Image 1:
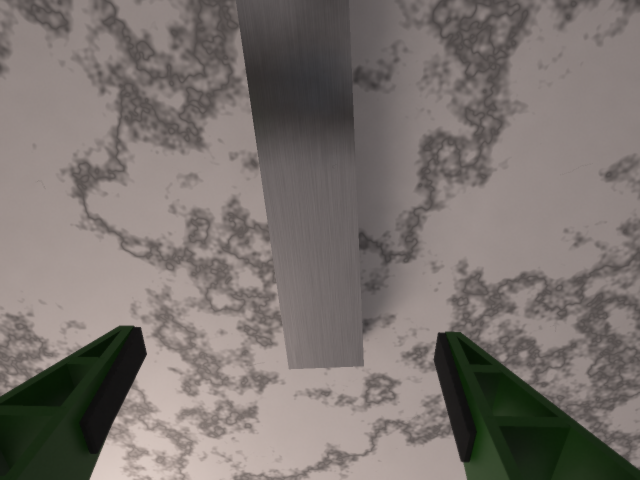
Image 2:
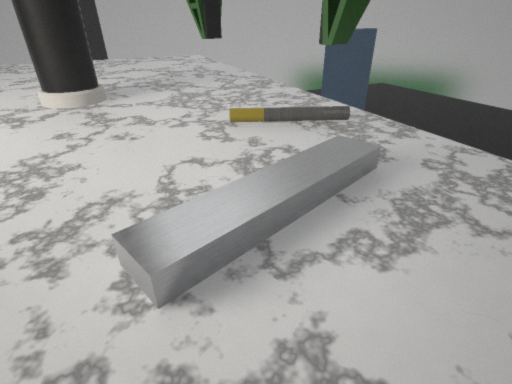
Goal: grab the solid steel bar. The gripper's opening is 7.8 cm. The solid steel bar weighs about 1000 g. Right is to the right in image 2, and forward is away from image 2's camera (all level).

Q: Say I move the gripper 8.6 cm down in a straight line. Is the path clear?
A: Yes.
